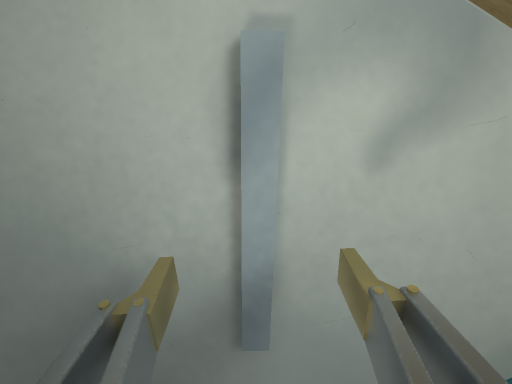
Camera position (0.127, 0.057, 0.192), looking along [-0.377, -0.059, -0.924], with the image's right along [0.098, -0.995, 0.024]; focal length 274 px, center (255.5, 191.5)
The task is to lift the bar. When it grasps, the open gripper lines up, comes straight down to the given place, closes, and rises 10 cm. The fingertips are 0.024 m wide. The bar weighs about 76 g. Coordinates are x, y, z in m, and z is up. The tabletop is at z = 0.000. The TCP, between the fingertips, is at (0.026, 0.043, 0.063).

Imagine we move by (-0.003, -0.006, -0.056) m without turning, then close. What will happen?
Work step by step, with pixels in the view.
Open fingertips: (201, 229) and (322, 223)
Their height above the table: 0.006 m
Way in: clear.
The fingers overlap it by 0.007 m from their tips.
Width at the pads: 0.026 m
Once gripped, the pads press on it head-on.
Weight: about 76 g
Center of mass: (258, 224), 0.002 m horizontally from the middle of where it's gripped
The pads can hold that.
Answer: It's held firmly, and lifts cleanly.
